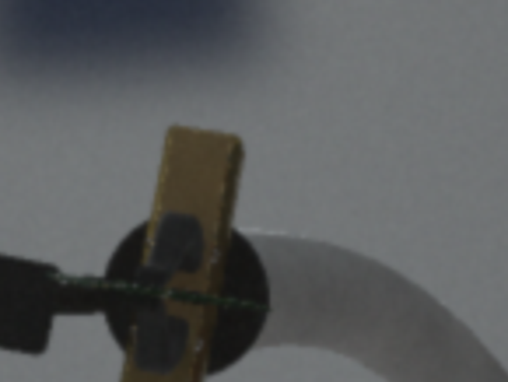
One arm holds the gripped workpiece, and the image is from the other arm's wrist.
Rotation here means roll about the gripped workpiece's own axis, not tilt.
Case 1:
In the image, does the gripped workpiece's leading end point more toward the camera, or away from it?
Toward
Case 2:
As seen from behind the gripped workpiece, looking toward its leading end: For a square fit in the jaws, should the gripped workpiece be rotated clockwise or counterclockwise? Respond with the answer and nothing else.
Counterclockwise
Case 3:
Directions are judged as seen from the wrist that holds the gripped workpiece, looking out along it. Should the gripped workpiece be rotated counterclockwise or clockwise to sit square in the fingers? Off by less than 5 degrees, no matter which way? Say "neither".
neither
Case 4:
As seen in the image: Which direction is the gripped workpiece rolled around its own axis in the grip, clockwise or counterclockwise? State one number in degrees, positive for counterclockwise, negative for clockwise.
2
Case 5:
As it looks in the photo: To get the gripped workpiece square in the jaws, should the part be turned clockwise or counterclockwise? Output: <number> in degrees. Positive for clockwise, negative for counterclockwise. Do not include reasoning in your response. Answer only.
2
